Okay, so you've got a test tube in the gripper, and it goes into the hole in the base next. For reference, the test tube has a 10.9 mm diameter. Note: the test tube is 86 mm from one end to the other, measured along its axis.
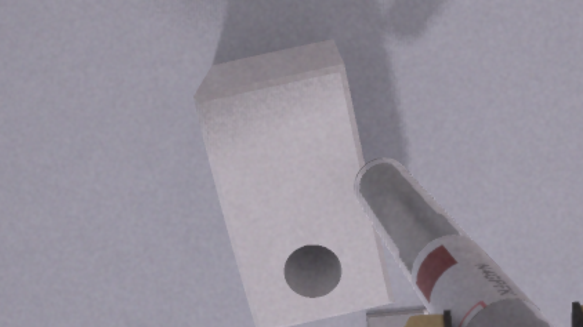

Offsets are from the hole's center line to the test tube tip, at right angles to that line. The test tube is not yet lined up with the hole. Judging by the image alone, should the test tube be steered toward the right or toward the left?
Toward the left

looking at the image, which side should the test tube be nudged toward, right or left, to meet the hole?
left

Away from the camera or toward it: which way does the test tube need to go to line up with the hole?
away

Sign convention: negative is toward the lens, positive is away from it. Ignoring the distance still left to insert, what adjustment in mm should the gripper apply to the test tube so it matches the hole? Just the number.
17.9

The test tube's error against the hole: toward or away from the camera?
Toward

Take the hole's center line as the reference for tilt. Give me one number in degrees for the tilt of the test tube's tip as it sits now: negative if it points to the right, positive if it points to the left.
+6°

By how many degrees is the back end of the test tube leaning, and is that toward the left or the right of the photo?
6°, toward the right.

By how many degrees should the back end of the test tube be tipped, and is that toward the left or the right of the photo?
6°, toward the left.
